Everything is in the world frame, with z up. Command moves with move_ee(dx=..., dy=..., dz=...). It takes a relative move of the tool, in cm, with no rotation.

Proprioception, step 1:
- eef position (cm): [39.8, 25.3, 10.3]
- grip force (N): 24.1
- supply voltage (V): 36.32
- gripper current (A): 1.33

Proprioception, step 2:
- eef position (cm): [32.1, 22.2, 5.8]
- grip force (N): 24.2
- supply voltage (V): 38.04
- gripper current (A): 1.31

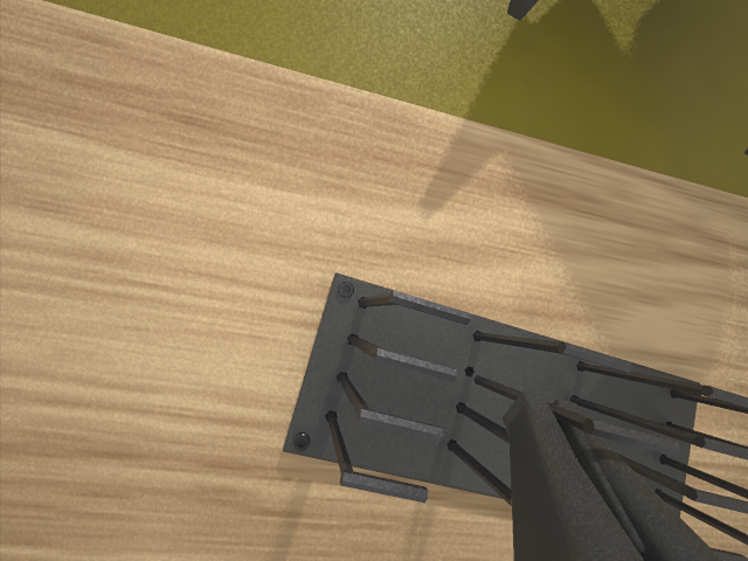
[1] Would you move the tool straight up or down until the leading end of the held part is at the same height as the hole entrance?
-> move_ee(dx=0.0, dy=0.0, dz=-1.6)
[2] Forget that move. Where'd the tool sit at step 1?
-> [39.8, 25.3, 10.3]
